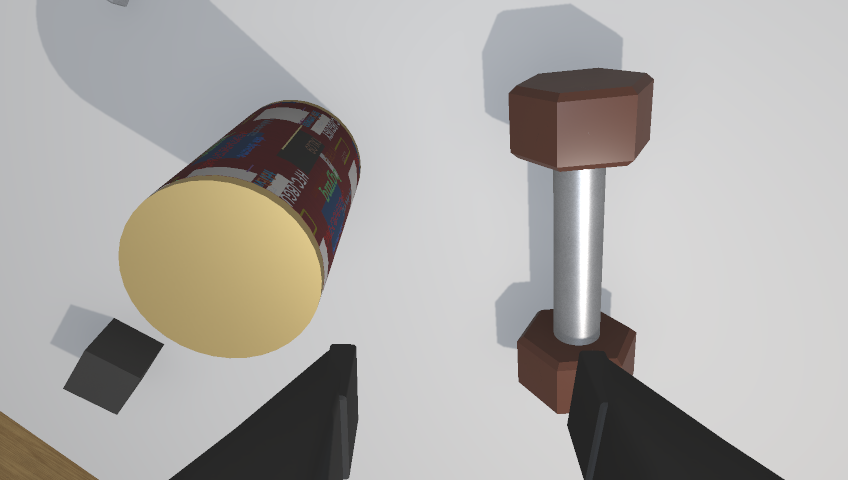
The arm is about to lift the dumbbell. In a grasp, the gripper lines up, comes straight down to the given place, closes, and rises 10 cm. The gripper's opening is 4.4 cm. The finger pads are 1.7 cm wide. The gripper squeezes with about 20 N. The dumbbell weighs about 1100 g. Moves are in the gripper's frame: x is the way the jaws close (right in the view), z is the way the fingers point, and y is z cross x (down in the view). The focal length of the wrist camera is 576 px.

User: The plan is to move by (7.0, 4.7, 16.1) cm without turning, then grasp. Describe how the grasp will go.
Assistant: It slips out of the fingers as they lift.

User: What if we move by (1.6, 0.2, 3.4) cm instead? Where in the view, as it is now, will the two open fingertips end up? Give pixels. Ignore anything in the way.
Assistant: (432, 307) and (601, 311)

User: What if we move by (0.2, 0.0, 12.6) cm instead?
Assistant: (396, 180) and (505, 183)
